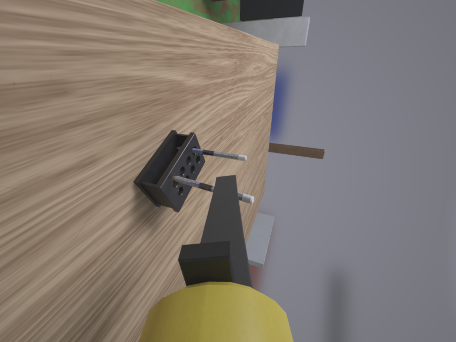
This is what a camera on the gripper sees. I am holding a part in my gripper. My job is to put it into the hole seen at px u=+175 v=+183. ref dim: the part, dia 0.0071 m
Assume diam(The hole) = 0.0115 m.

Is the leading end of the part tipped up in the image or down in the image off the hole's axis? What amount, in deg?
Up, 3°

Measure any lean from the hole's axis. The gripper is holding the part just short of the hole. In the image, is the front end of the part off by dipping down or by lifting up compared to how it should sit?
up

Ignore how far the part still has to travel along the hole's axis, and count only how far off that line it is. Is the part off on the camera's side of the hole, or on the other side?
the camera's side

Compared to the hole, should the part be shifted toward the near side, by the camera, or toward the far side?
Toward the far side, 12.0 mm.

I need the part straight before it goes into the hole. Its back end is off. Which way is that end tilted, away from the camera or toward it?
Toward the camera.

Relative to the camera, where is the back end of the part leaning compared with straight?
Toward the camera

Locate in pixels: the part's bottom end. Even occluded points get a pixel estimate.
(171, 177)

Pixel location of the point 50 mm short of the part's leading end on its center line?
(205, 186)

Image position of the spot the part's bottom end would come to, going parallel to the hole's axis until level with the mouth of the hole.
(171, 177)
